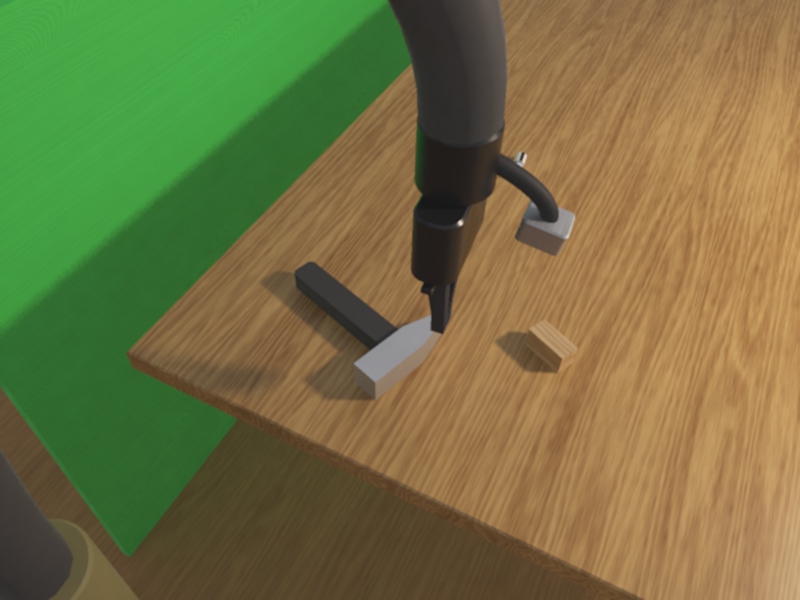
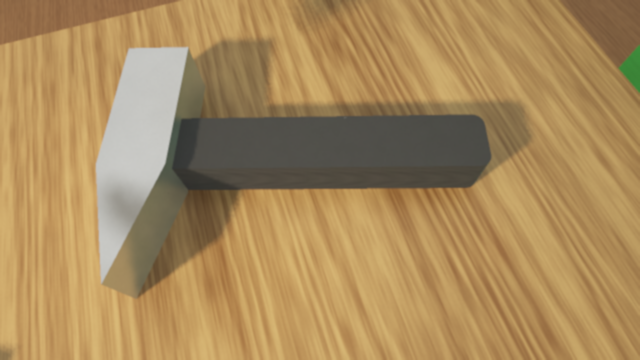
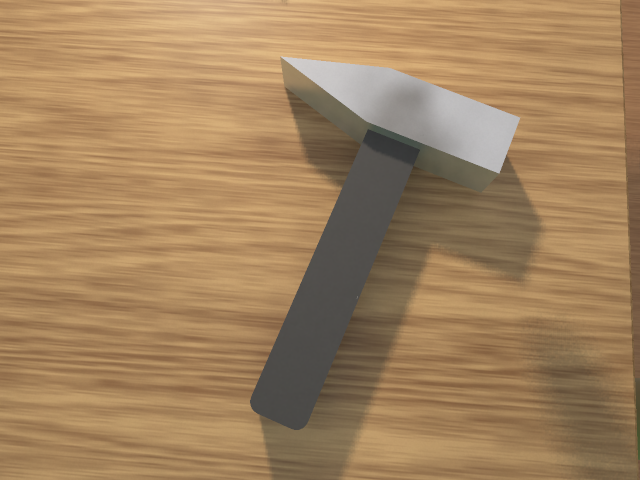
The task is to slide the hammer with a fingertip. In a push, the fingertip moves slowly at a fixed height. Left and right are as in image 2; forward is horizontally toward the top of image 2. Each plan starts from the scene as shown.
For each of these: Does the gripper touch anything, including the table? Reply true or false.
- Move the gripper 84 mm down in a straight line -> false
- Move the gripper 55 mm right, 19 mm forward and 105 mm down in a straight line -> true
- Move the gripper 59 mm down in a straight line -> false
